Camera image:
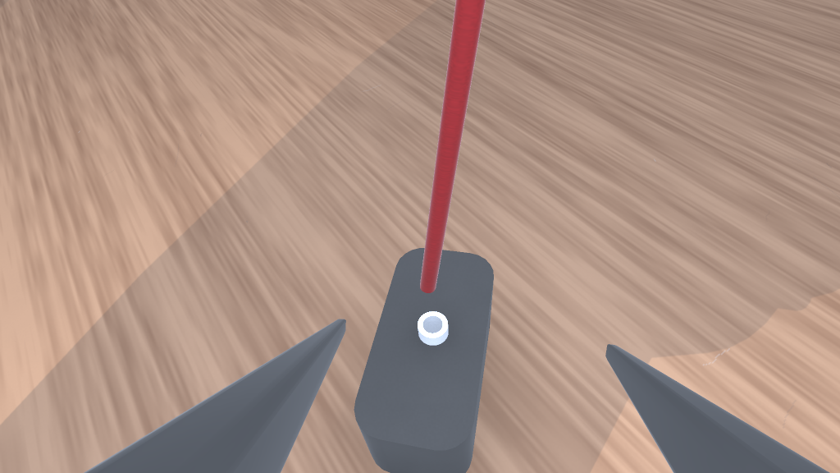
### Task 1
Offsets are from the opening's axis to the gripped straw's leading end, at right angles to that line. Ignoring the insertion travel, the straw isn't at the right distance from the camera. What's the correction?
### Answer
Bring it closer to the camera.
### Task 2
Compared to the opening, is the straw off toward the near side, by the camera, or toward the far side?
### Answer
Toward the far side, 6.1 mm.
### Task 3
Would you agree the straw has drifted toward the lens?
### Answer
No
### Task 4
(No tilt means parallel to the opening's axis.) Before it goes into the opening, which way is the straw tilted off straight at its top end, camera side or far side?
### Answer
Camera side
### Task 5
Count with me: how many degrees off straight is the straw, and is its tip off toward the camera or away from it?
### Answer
3 degrees, away from the camera.
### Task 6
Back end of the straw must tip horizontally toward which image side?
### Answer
Left
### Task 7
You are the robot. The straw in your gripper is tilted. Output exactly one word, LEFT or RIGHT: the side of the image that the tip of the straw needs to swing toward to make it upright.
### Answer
RIGHT
